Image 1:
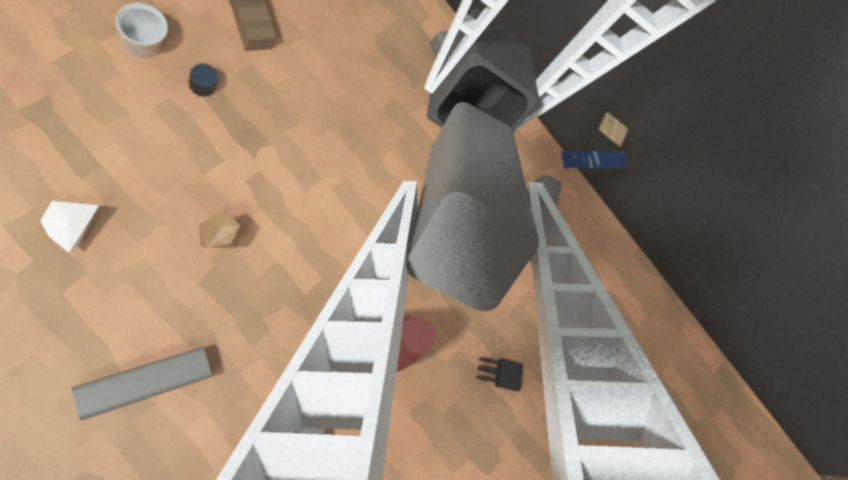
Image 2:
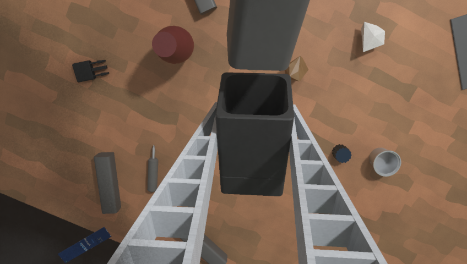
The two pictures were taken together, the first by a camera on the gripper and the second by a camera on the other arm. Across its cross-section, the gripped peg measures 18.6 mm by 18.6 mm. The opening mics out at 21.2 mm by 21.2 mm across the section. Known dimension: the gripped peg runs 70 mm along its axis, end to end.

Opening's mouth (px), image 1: (482, 108)
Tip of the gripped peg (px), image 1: (471, 144)
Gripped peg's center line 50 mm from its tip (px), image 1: (471, 211)
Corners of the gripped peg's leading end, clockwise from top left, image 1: (458, 98), (517, 131), (483, 187), (426, 156)
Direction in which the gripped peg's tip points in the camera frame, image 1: [0.07, -0.41, 0.91]
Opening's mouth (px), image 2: (255, 93)
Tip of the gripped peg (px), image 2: (257, 48)
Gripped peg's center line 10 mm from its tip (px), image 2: (262, 21)
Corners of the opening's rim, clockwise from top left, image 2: (226, 74), (286, 75), (289, 116), (220, 113)
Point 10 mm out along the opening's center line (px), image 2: (256, 67)
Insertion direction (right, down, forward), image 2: [0.02, 0.71, 0.70]
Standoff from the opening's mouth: 14 mm
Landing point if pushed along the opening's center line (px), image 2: (255, 84)
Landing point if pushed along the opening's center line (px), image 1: (471, 121)
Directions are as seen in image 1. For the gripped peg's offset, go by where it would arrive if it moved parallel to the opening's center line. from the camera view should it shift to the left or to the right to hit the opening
to the right
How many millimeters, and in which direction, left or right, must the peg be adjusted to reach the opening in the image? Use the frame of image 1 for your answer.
3 mm, right
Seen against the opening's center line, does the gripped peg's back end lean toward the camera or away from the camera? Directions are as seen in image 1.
Toward
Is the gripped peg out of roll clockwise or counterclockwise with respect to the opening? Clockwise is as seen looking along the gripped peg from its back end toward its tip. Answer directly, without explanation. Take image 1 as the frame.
Counterclockwise
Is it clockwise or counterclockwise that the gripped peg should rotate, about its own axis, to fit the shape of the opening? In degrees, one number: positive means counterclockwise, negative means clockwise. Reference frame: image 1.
-7
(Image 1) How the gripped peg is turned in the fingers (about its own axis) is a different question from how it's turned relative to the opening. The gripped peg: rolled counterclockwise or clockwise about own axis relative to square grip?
Clockwise
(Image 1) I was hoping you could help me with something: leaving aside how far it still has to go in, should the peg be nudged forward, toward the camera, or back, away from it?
forward
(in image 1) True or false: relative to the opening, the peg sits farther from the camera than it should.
True
